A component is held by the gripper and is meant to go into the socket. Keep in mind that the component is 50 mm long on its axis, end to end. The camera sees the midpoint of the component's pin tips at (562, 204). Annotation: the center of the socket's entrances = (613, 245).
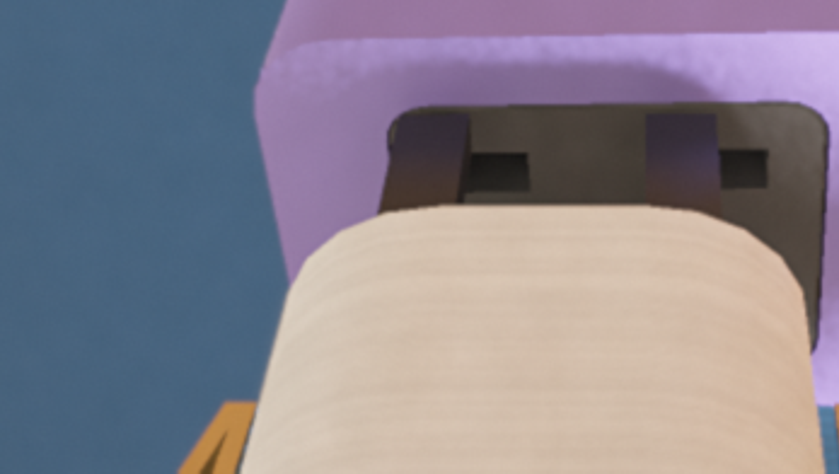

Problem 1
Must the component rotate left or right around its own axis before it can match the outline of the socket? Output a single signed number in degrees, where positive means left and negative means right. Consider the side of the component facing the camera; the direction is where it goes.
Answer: 1

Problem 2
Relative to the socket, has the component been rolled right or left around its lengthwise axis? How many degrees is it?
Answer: 1° right

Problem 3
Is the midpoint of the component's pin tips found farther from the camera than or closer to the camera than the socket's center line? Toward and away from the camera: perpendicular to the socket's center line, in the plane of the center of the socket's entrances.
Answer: Closer

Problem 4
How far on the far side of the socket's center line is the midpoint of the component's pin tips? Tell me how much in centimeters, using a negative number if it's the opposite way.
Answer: -0.52

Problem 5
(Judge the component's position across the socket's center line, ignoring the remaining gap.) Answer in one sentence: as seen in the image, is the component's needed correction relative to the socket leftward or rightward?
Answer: Its needed correction is rightward.

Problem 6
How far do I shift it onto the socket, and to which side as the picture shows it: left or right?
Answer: 5.0 mm to the right

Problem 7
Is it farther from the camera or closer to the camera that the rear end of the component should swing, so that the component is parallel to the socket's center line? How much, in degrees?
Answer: 0°
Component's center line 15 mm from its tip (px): (553, 330)
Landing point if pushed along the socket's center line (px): (562, 202)
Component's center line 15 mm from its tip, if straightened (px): (552, 329)
